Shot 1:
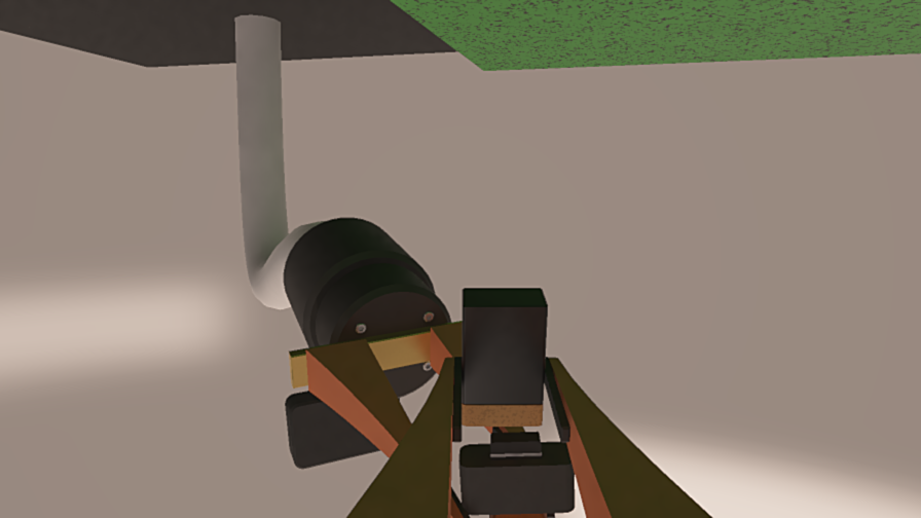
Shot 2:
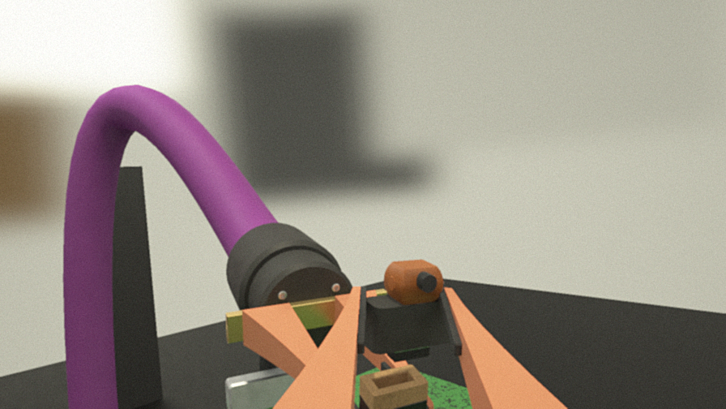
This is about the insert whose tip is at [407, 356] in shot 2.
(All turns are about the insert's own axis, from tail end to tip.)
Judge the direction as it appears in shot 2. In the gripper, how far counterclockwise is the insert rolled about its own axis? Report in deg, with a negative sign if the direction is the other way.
26.8
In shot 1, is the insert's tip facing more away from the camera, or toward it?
toward
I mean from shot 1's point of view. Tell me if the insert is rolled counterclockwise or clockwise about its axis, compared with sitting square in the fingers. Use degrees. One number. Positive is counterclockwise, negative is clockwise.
-26.8
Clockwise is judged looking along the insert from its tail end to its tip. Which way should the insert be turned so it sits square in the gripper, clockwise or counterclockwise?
clockwise
